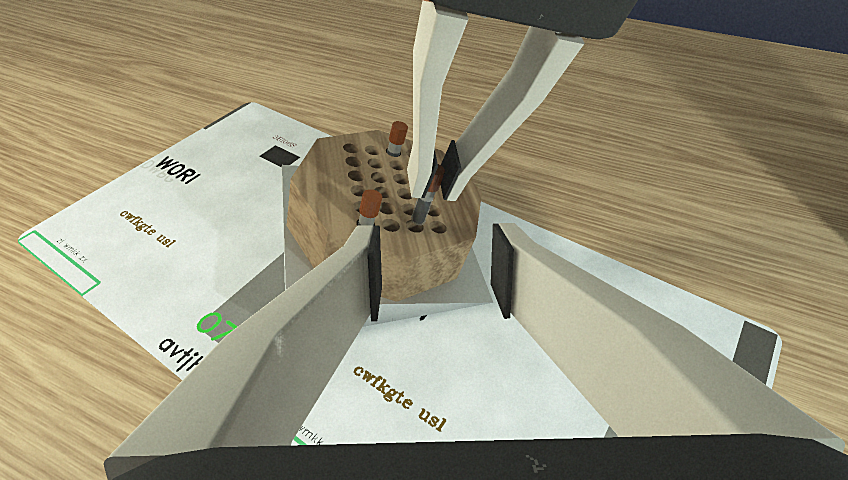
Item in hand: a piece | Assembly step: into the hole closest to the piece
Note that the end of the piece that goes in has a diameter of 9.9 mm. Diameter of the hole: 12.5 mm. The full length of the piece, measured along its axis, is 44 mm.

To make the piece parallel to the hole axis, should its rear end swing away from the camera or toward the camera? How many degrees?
0°
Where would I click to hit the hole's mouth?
[414, 226]
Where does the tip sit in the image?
[417, 220]
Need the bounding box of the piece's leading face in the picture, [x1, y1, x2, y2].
[411, 216, 424, 225]
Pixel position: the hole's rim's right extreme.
[423, 229]
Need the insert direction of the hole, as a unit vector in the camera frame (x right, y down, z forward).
[-0.25, 0.69, 0.68]
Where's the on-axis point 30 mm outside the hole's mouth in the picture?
[426, 192]
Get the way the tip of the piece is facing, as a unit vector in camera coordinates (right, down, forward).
[-0.25, 0.69, 0.68]
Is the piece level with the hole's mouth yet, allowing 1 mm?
No
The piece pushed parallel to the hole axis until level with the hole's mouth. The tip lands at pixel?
[415, 226]
